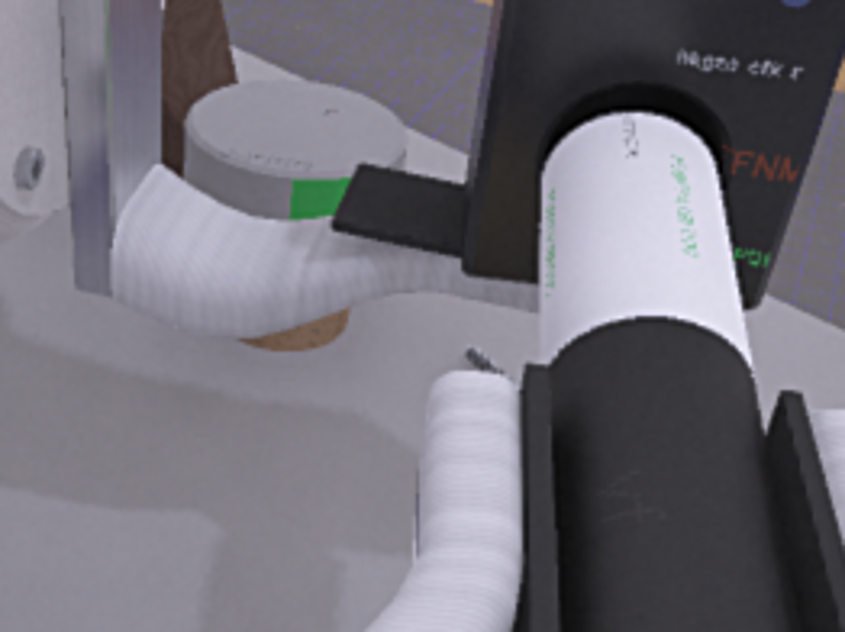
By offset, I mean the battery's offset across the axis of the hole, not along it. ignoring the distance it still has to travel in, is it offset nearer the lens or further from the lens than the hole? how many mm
nearer the lens, 2 mm

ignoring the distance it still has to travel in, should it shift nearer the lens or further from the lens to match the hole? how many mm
further from the lens, 2 mm

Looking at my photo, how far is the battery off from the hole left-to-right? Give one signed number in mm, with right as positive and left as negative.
-1 mm

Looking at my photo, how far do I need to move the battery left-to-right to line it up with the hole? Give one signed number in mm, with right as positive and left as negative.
+1 mm
